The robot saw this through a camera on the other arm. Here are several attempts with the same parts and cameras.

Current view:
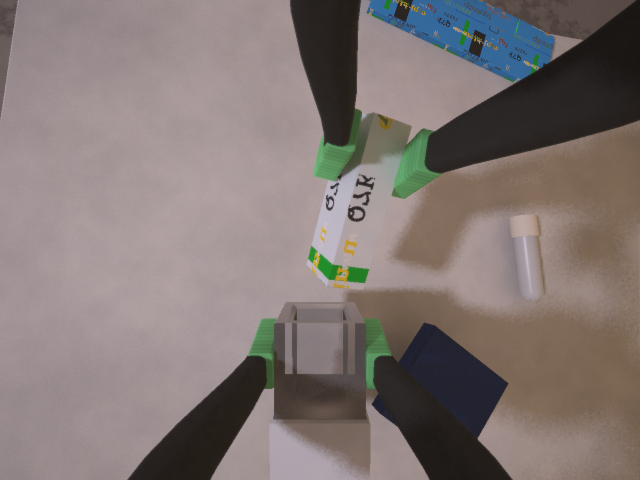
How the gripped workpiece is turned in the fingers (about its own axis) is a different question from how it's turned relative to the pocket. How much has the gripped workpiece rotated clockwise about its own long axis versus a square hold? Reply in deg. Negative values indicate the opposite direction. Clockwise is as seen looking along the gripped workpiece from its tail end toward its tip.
-17.7
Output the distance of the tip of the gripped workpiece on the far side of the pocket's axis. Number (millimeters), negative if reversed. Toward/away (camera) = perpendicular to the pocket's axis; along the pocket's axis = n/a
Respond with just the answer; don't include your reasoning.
-3.8
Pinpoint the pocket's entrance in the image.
x=319, y=311
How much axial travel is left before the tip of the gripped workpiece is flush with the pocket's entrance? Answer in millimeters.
15.6 mm

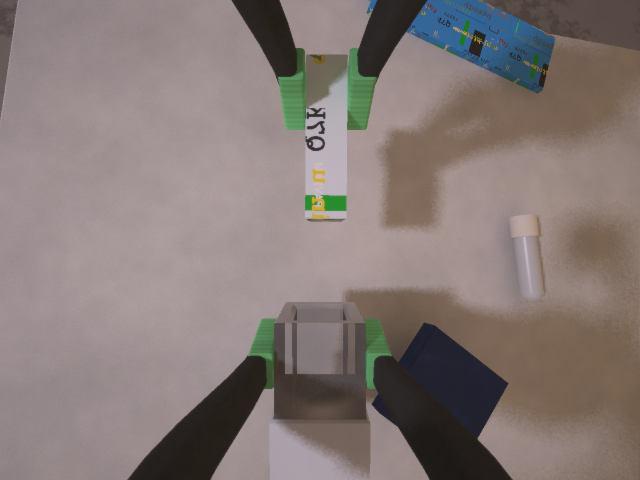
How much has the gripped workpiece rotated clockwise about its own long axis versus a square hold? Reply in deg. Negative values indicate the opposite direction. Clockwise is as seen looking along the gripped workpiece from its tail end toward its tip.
0.0
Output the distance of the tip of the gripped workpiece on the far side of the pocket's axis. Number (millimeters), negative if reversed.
0.0
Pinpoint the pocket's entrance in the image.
x=319, y=311
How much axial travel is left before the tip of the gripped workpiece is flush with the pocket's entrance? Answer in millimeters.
40.8 mm

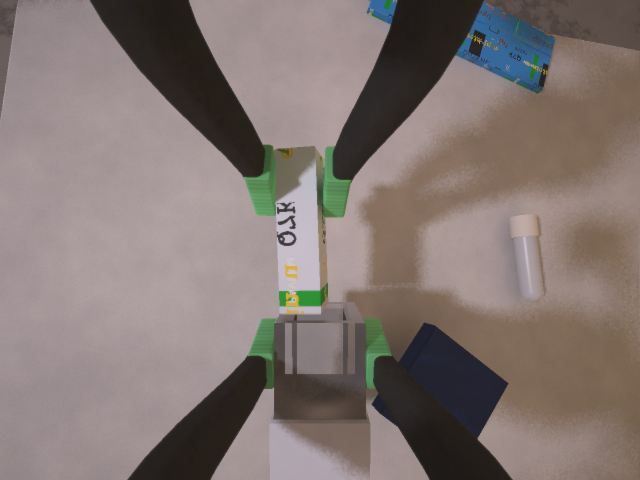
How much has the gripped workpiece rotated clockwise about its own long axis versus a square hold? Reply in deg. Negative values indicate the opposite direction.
9.4
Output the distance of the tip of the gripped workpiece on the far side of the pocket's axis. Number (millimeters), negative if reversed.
-3.2
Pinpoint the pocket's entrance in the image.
x=319, y=311
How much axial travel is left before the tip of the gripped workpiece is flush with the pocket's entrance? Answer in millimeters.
2.0 mm

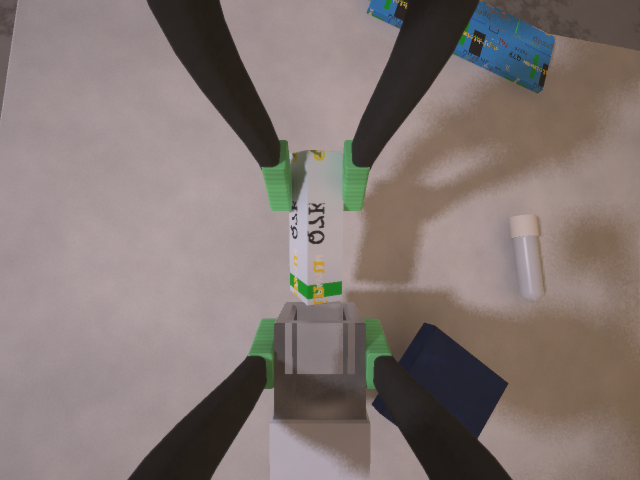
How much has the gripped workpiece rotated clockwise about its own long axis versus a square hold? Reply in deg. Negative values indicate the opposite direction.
-24.1
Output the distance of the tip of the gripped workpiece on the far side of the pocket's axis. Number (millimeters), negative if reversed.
12.5
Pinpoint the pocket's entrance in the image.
x=319, y=311
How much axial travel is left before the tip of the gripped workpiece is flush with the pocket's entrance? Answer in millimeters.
4.7 mm

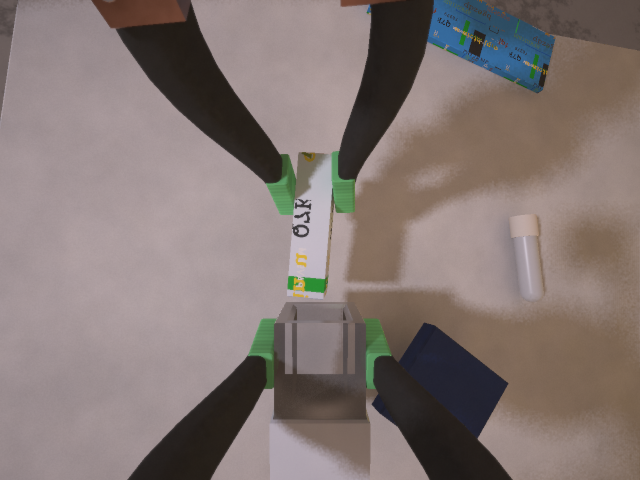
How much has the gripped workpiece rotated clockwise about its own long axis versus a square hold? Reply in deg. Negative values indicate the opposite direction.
-0.1
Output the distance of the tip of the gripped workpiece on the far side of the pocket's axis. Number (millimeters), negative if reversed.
16.5
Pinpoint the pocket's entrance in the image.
x=319, y=311
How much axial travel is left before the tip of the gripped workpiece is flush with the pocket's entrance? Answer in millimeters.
4.7 mm

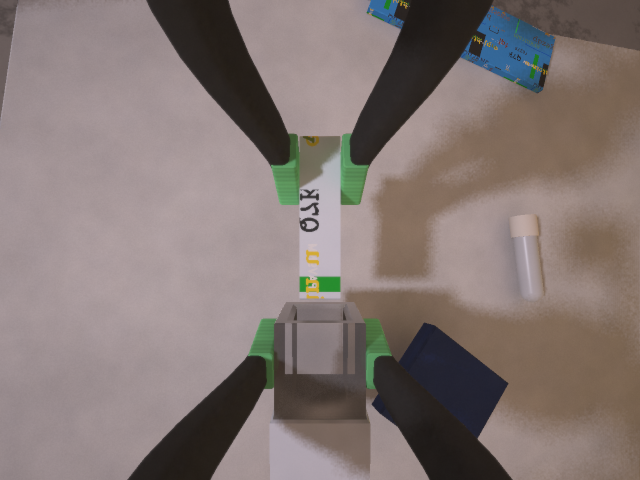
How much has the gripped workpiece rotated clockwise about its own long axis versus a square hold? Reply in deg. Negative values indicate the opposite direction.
0.0
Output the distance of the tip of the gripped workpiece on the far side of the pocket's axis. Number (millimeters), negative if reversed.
0.0
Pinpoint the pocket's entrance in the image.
x=319, y=311
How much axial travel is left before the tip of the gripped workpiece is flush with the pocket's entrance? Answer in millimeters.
7.4 mm
